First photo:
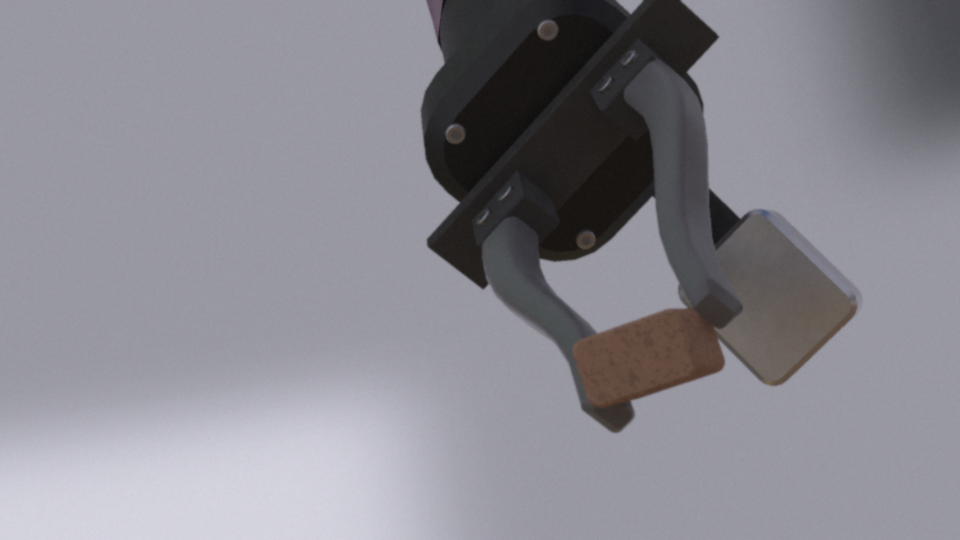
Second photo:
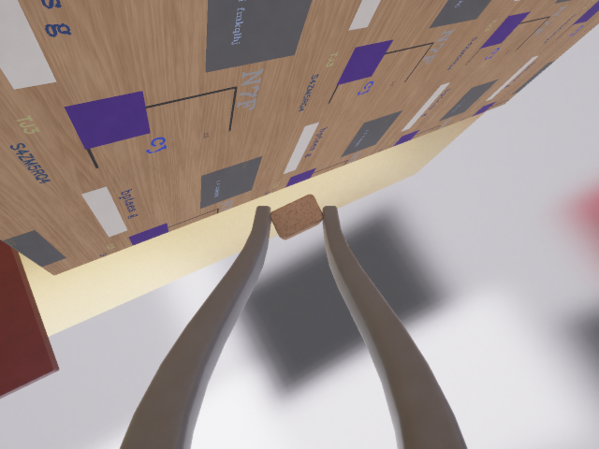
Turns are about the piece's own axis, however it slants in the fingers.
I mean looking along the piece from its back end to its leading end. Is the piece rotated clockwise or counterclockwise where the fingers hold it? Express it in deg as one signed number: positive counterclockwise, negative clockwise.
+25
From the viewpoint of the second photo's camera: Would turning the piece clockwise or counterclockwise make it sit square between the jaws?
Clockwise
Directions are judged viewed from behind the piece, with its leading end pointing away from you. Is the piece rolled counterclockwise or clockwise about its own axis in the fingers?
Counterclockwise
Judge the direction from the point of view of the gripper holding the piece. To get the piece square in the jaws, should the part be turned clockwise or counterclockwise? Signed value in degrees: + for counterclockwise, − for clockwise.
-25
